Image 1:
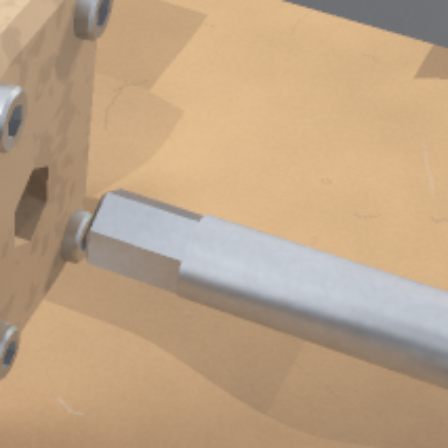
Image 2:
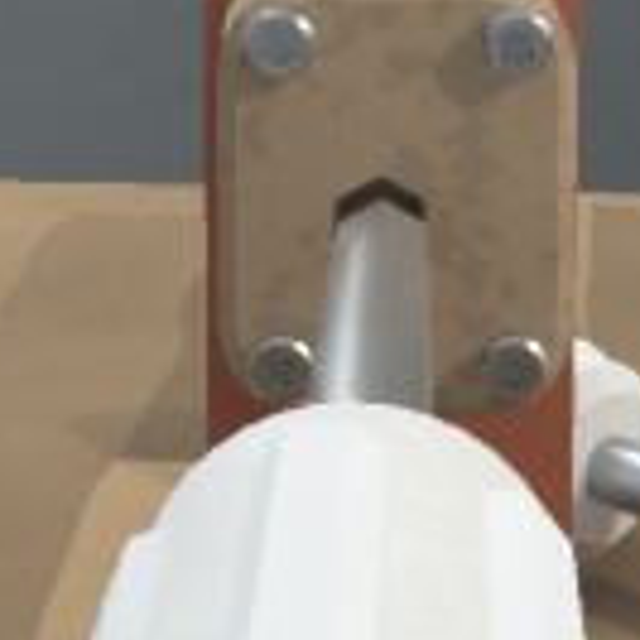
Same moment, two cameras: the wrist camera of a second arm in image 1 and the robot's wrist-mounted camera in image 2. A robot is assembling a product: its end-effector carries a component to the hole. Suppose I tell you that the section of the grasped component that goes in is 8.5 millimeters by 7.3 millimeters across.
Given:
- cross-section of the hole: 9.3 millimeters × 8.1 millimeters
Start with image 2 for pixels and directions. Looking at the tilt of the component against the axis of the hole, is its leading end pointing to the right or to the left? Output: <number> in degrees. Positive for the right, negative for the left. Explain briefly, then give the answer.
Leading end at [381, 245]
50 mm back along its center line: [366, 446]
If it were straight, that would be at [399, 447]
The difference has a component of 32.8 px to the left
At about 15.03 px/mm, that's 32.8 / 15.03 = 2.2 mm
Its rear end leans asin(2.2 / 50) = 3° that way, so its leading end points to the right
=> 3

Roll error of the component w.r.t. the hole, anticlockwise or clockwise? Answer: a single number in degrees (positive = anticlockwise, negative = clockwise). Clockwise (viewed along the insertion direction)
0

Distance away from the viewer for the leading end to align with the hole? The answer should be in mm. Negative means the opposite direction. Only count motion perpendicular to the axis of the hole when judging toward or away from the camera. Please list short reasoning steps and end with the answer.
Image 2: leading end at [381, 245], hole at [379, 226]
Image 1: leading end at [99, 224], hole at [31, 206]
Let g be the gap along the axis, d the offset away from image 2's camera, and s the offset to the right in image 2
s ≈ 0.0 mm
In image 2 it looks 1.6 mm out along the axis: 0.26 g + 0.97 d = 1.6
In image 1 it looks 7.0 mm out along the axis: 0.95 g + 0.22 d + 0.21 s = 7.0
Solving: g = 7.4 mm, d = -0.3 mm
=> 0.3
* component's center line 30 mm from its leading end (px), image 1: [396, 323]
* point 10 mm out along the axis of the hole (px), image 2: [382, 258]
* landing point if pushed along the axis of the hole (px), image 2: [379, 223]
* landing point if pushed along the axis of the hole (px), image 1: [31, 203]
